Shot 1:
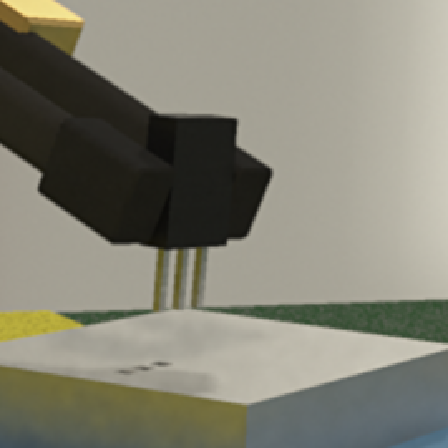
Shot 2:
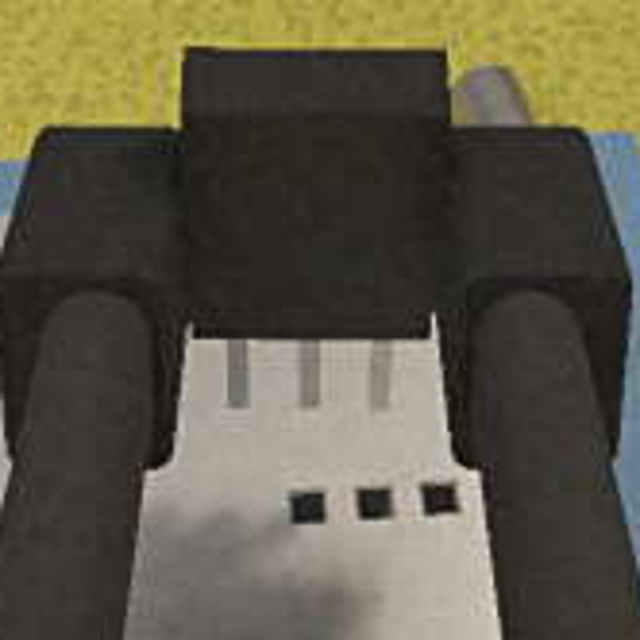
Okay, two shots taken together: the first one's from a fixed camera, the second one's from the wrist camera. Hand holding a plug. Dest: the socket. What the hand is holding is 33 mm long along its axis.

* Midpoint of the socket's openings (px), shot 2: (374, 501)
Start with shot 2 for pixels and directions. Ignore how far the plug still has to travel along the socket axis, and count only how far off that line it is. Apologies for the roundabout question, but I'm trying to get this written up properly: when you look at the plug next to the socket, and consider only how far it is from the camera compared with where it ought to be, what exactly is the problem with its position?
It's too far from the camera
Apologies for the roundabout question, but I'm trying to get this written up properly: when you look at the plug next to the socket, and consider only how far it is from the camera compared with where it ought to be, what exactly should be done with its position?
Move it closer to the camera
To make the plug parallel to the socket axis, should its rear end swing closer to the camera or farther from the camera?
Closer
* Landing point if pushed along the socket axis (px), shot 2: (303, 470)
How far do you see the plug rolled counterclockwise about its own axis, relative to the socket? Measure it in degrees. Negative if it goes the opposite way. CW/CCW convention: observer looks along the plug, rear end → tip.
-6
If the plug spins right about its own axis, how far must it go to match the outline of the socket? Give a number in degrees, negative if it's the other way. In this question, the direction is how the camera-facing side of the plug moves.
6
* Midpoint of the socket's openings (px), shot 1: (143, 367)
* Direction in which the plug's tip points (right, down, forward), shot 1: [-0.11, 0.98, 0.16]
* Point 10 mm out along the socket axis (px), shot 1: (145, 309)
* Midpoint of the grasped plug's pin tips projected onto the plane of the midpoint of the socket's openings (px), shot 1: (176, 366)
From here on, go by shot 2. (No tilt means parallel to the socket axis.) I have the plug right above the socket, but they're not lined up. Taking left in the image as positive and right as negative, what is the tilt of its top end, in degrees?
2°
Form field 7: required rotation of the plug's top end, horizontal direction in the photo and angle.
Right, 2°
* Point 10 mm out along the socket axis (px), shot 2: (384, 431)
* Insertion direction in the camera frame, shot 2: [-0.04, 0.66, 0.75]
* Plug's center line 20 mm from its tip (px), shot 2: (312, 222)
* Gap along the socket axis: 9.9 mm
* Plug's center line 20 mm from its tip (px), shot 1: (187, 193)
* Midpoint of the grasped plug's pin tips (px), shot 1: (177, 309)
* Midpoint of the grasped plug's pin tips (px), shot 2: (308, 400)
